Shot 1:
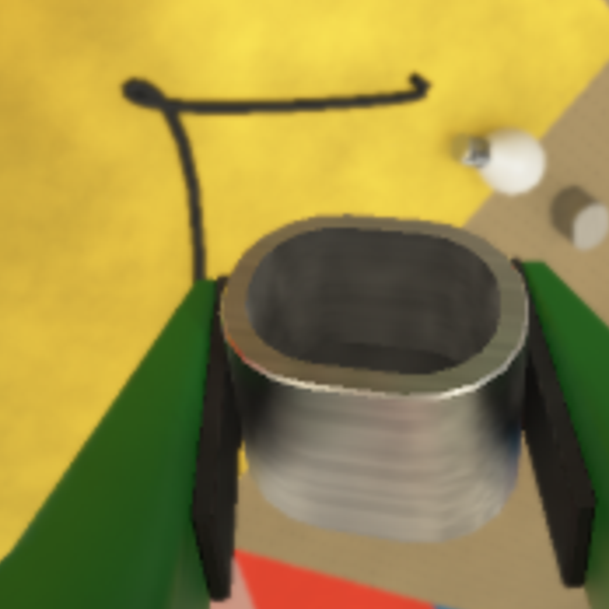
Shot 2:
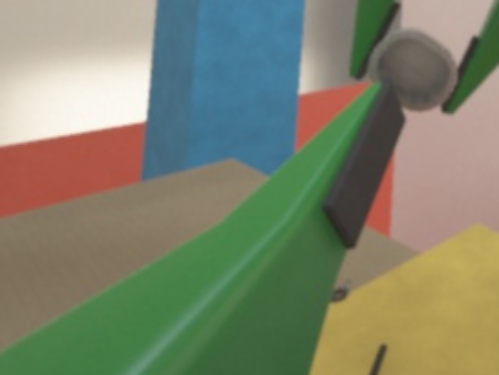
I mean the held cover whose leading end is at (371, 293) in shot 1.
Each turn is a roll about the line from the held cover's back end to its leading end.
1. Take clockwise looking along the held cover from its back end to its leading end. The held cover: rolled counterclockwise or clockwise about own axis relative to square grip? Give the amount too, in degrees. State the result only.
12° counterclockwise
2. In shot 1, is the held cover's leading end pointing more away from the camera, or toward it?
Toward
